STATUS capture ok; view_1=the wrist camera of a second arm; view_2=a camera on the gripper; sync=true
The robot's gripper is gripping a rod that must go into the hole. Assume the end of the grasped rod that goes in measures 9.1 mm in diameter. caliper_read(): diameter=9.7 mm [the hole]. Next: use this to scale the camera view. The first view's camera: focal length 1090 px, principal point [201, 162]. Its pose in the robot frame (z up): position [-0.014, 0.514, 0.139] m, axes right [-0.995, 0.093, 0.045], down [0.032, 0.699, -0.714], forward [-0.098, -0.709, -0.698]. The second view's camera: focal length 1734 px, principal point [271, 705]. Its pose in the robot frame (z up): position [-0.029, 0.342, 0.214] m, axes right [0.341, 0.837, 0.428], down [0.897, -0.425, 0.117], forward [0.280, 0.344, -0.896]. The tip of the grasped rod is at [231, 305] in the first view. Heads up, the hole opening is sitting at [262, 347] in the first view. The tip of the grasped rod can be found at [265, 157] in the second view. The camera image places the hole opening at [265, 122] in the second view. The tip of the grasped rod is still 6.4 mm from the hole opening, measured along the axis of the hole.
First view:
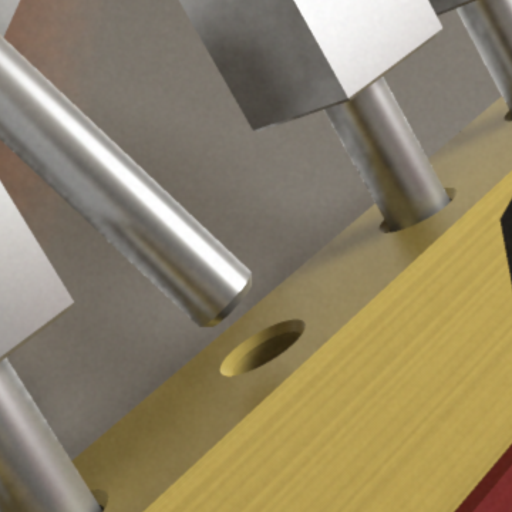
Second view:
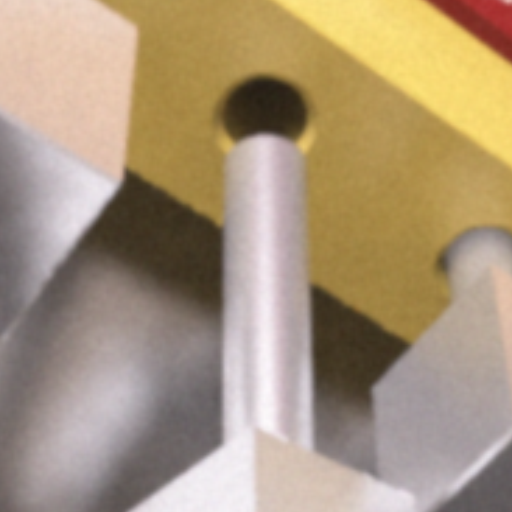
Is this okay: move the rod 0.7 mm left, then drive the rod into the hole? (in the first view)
Not yet. That move goes the wrong way. Tilt the rod's back end 16 deg right and 7 deg towards the camera, pivoting on its leading end. Shift the rod 0.7 mm right. Then push it straight in.
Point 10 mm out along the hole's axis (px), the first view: [221, 277]
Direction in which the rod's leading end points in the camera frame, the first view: [0.73, 0.69, 0.04]
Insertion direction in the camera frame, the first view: [0.50, 0.86, 0.14]
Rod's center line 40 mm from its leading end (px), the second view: [268, 464]
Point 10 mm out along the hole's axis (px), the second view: [265, 169]
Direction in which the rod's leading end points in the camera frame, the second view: [-0.01, -0.91, 0.42]
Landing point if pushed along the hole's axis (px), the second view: [265, 127]
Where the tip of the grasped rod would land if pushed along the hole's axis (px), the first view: [257, 349]
